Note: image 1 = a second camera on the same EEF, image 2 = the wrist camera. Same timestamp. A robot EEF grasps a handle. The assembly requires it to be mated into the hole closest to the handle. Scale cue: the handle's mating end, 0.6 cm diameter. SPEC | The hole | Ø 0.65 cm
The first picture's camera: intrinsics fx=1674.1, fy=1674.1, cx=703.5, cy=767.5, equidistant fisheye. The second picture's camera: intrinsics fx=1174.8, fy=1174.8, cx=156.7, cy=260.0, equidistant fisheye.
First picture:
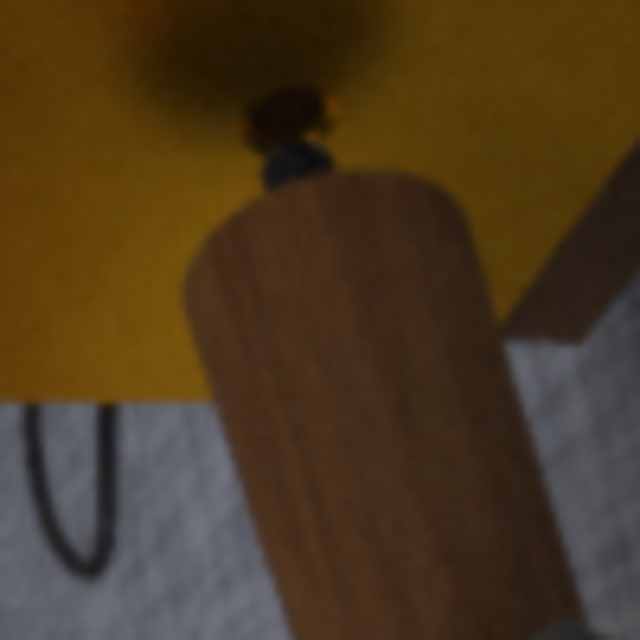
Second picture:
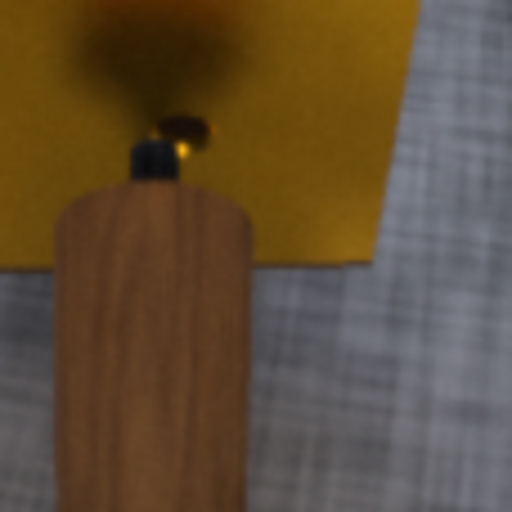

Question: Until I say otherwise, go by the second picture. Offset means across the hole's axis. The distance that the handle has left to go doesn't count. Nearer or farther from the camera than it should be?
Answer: farther
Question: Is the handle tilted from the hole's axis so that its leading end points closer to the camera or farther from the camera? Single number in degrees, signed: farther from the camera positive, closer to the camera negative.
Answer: 0
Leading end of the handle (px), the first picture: (295, 164)
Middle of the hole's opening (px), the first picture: (289, 123)
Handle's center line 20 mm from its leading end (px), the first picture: (355, 360)
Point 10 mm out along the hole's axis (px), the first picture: (317, 216)
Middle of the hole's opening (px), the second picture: (183, 134)
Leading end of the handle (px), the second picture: (154, 151)
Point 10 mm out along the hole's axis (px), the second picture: (183, 208)
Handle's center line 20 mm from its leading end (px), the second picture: (153, 303)
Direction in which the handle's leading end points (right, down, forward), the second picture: [0.01, -0.88, 0.48]
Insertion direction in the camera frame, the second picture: [0.01, -0.88, 0.48]
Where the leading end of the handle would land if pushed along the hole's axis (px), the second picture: (154, 143)
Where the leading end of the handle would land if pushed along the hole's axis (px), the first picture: (292, 154)
